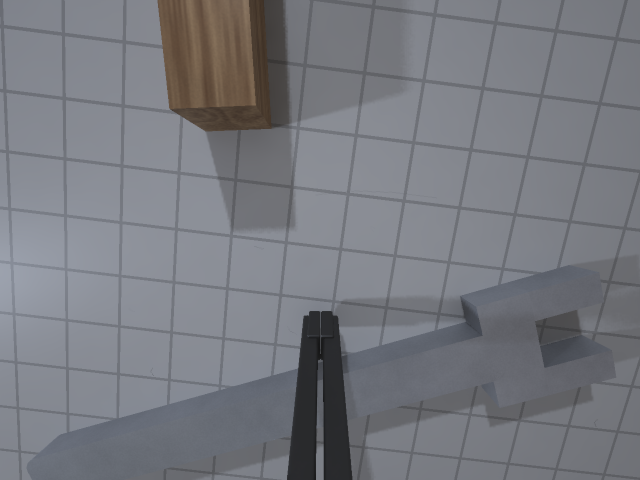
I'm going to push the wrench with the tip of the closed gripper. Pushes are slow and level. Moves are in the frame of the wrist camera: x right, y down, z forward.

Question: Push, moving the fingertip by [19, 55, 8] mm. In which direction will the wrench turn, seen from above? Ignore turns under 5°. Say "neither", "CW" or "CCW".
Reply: CW
